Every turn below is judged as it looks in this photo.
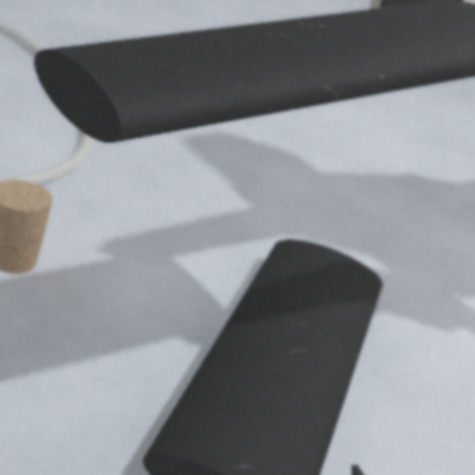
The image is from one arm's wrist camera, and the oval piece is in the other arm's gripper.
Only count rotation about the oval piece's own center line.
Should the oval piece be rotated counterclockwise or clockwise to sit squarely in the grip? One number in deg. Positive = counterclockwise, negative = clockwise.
0
